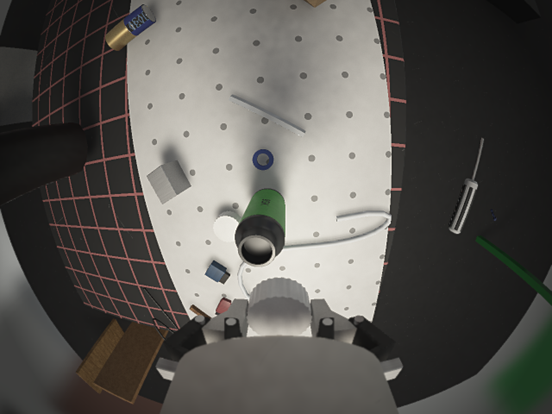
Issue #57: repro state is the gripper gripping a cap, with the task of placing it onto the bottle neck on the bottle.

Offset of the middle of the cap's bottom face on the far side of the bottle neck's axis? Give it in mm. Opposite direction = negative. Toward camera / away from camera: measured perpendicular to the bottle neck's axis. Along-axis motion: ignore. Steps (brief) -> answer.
Leading end at (279, 300), bottle neck at (256, 251)
Gap along the axis ≈ 40.7 mm
Pushed straight on, it lands at (280, 261)
Its miss has a component of 6.1 px away from the camera
Scale that way ≈ 1.18 px/mm
Offset = 6.1 / 1.18 = 5.2 mm
=> 5.2
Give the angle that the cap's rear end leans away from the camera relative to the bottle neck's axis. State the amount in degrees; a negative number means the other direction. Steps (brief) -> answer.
If it were straight, the cap would be seen about 44° from end-on
It's seen about 42° from end-on
Its rear end leans 44 - 42 = 2° towards the camera, so its leading end points away from the camera
=> -2
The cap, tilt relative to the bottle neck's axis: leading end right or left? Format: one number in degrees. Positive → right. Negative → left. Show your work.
Leading end at (279, 300)
10 mm back along its center line: (279, 312)
If it were straight, that would be at (278, 313)
The difference has a component of 0.4 px right
At about 1.92 px/mm, that's 0.4 / 1.92 = 0.2 mm
Its rear end leans asin(0.2 / 10) = 1° that way, so its leading end points left
=> -1
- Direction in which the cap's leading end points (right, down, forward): [0.00, -0.30, 0.95]
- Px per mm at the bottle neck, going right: 1.4
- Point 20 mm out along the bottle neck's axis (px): (252, 268)
